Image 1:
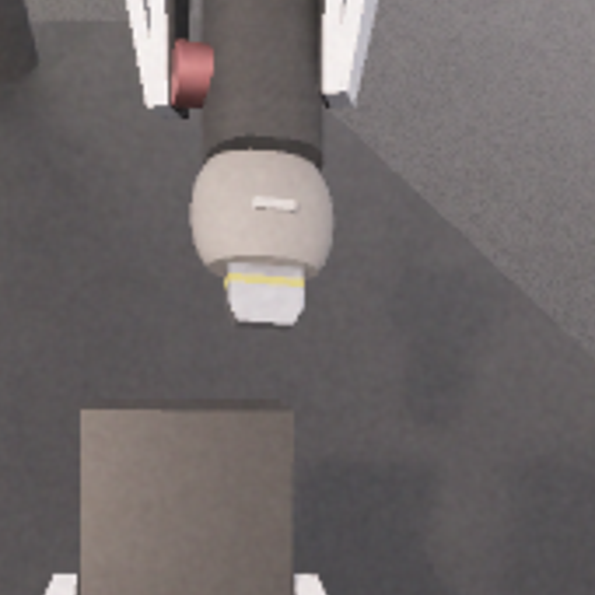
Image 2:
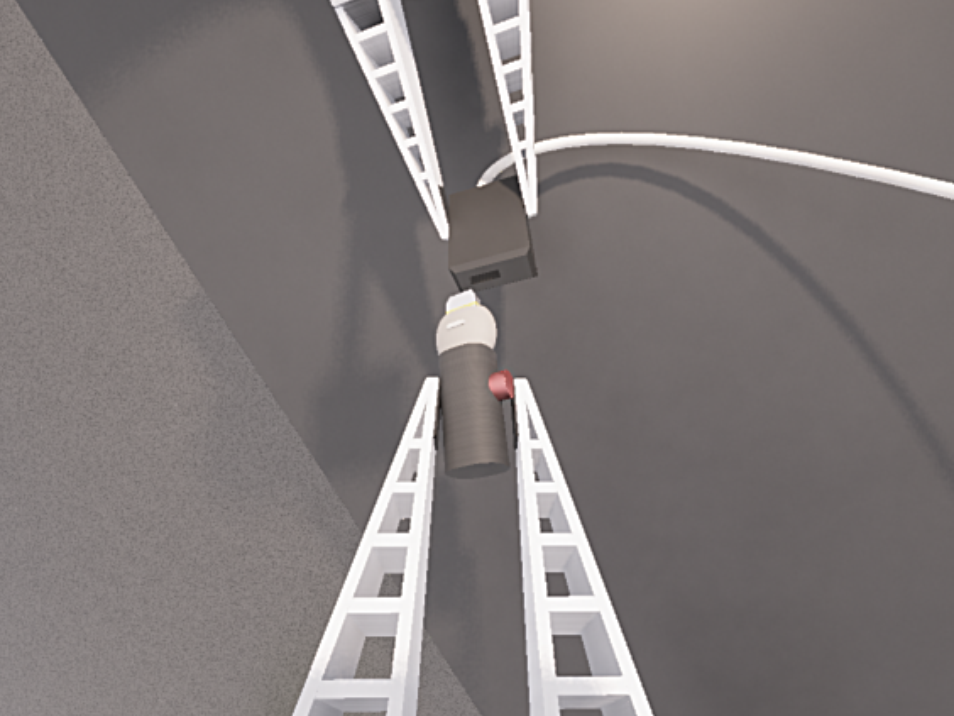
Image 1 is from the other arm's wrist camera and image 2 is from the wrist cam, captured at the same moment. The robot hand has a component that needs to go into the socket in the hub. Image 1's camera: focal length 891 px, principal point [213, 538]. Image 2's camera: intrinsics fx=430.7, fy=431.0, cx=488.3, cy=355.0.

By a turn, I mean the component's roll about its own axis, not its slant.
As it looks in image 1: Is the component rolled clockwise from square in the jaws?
yes
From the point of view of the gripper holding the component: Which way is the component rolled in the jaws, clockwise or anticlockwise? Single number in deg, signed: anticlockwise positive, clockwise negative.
27.0
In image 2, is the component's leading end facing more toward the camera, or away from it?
away
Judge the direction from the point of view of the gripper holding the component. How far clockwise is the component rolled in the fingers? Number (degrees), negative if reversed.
-27.0
